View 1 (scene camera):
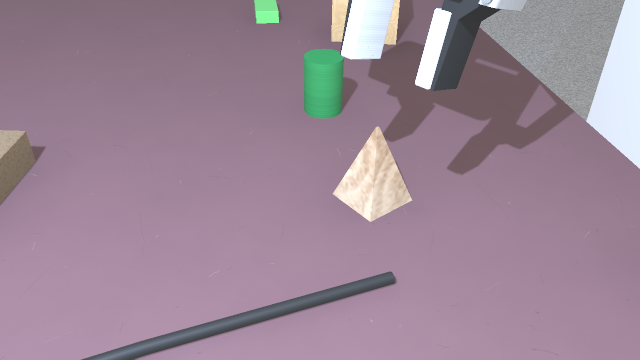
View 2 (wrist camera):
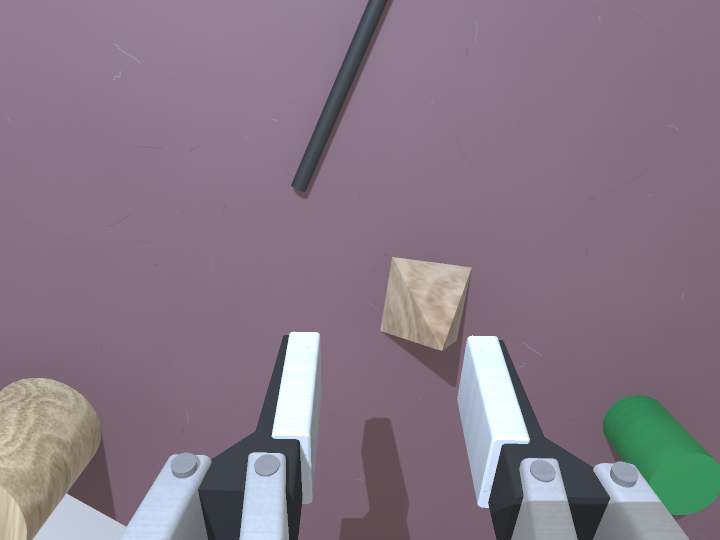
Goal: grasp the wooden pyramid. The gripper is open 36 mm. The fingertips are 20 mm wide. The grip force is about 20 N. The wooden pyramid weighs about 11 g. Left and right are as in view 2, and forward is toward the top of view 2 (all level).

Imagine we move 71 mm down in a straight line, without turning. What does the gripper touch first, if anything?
The wooden pyramid
